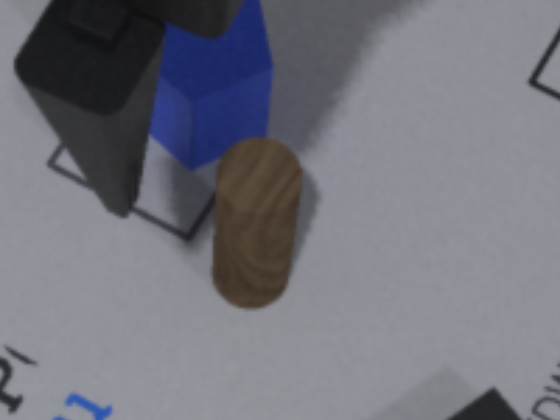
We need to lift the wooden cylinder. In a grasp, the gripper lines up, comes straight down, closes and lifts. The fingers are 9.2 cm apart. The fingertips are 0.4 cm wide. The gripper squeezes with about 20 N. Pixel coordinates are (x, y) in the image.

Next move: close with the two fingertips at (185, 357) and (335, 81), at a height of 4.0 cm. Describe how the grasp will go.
It's held firmly, and lifts cleanly.
